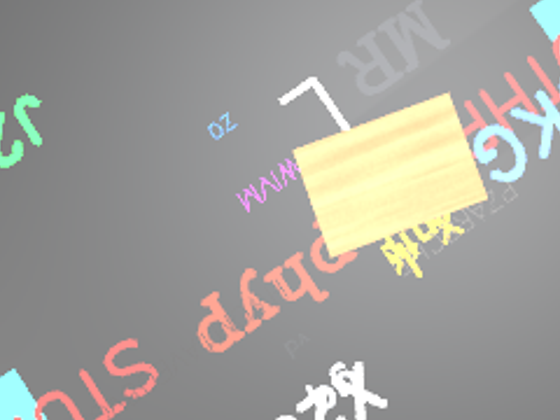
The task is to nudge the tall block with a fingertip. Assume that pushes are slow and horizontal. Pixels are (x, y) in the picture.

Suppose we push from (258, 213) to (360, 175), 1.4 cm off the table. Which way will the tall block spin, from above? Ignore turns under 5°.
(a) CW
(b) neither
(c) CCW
b
